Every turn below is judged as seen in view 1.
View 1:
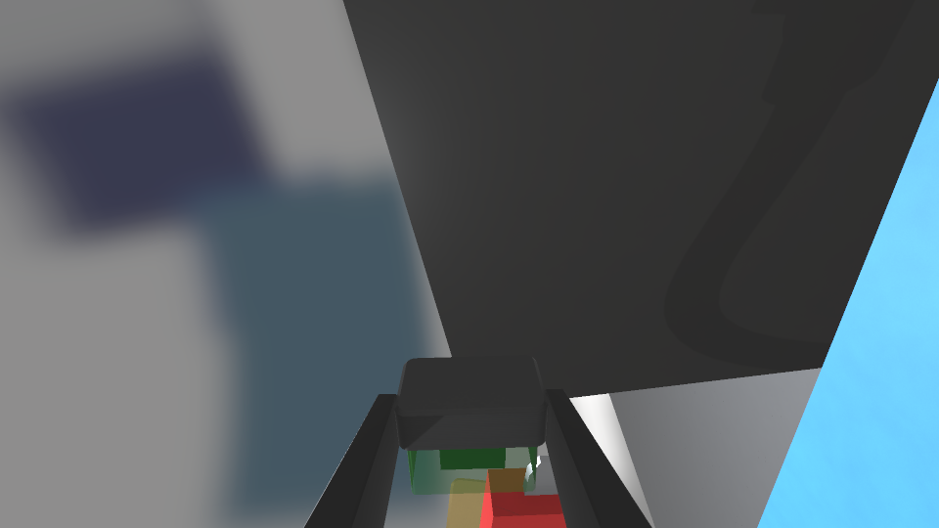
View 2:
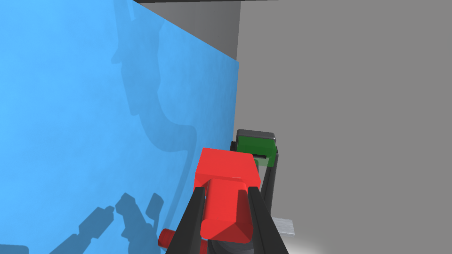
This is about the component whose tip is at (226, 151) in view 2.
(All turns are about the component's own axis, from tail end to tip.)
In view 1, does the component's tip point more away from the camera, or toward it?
Toward
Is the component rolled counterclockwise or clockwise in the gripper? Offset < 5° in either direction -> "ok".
Counterclockwise
